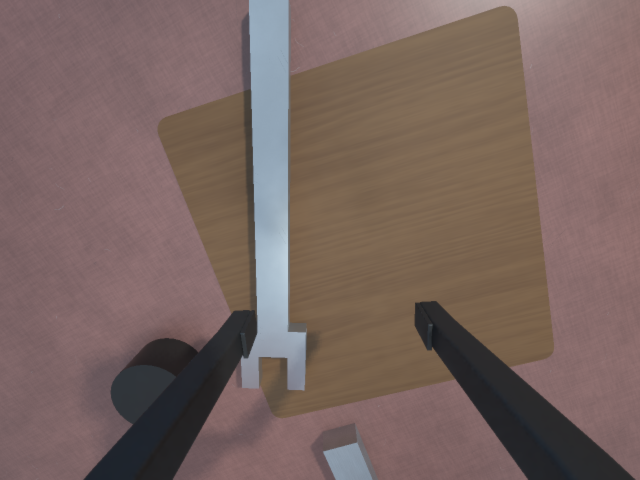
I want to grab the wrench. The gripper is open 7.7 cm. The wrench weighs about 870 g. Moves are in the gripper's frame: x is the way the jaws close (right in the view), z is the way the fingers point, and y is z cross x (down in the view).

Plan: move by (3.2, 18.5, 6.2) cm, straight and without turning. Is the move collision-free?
Yes
